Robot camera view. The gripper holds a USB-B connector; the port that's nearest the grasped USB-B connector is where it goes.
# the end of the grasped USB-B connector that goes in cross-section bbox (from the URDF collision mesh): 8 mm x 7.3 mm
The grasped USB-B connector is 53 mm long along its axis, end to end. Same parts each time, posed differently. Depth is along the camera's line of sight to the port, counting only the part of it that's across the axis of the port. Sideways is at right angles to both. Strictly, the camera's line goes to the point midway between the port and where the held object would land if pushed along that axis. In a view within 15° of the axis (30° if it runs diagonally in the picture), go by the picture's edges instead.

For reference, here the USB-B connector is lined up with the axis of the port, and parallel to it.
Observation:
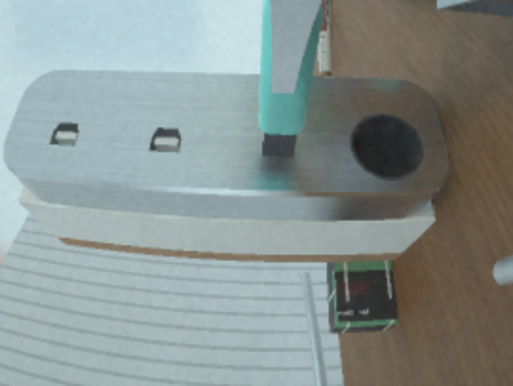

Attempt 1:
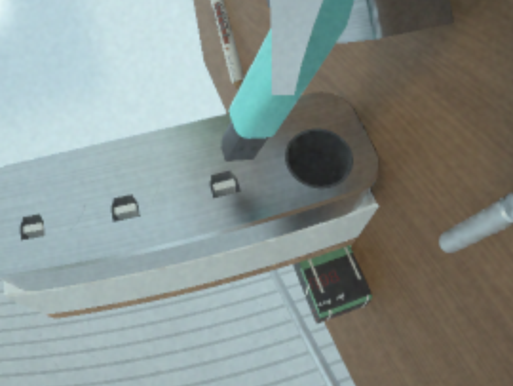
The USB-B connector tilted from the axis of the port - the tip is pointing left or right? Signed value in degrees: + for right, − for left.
-21
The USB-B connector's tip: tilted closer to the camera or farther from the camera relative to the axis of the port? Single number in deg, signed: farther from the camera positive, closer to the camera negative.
-3
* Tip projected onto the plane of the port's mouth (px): (237, 180)

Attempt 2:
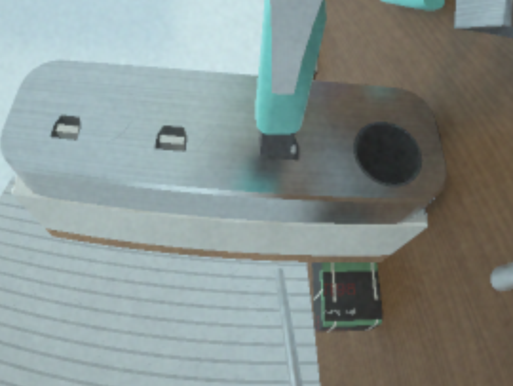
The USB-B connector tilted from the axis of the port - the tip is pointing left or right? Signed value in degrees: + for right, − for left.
3
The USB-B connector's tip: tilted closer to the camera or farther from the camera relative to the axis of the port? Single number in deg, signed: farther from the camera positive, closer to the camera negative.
0
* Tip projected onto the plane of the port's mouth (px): (272, 146)

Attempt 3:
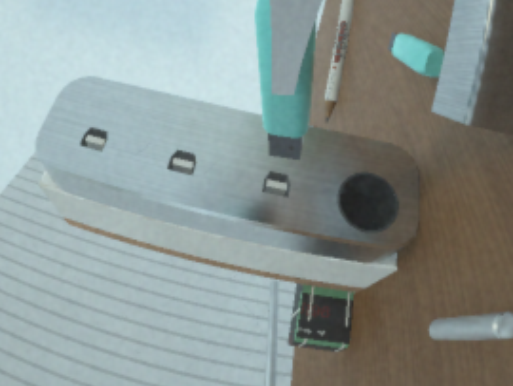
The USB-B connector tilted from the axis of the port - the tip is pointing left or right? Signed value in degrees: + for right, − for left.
11
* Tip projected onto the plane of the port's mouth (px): (272, 182)

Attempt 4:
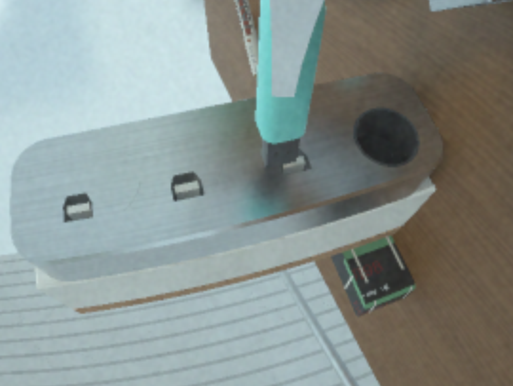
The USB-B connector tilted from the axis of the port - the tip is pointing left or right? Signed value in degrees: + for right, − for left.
2
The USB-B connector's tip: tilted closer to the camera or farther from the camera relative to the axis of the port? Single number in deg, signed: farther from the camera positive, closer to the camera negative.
-4
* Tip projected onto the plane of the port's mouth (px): (274, 166)

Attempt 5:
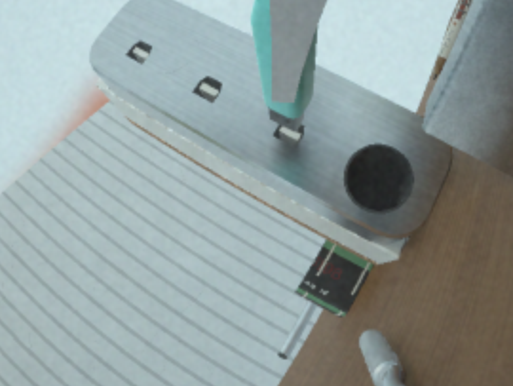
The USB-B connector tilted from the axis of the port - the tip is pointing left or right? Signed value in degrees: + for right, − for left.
0
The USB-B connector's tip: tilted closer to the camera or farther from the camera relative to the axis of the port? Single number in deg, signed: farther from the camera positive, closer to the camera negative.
0
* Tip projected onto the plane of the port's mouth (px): (290, 131)

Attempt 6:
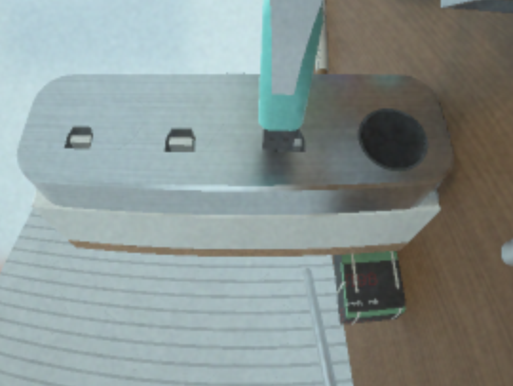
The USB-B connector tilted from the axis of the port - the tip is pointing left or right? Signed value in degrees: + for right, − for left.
-1
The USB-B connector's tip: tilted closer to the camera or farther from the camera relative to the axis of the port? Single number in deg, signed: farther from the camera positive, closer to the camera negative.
3
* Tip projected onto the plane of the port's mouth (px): (276, 143)
